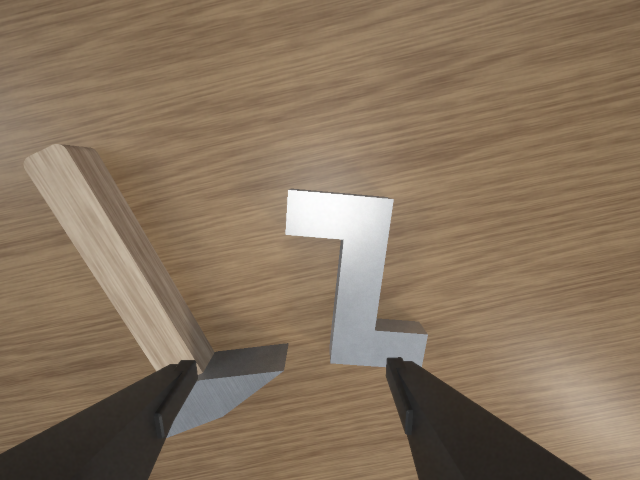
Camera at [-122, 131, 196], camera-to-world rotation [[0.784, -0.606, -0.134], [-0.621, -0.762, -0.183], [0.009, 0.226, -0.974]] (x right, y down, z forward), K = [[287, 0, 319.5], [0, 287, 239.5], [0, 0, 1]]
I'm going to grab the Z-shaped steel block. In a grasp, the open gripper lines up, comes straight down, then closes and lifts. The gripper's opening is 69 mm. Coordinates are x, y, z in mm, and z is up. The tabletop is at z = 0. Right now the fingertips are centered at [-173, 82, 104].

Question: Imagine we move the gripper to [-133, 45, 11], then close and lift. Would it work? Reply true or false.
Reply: true

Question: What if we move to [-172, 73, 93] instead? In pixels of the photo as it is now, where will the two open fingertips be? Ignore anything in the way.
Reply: [225, 366] and [394, 364]

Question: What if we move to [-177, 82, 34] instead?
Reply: [239, 296] and [353, 294]

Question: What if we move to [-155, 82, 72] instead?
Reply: [252, 303] and [400, 301]

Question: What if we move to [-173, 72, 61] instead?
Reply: [245, 327] and [377, 325]

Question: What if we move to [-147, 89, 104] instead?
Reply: [237, 316] and [434, 314]

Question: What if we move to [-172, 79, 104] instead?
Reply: [205, 374] and [392, 371]

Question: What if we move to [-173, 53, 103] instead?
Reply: [251, 419] and [429, 417]
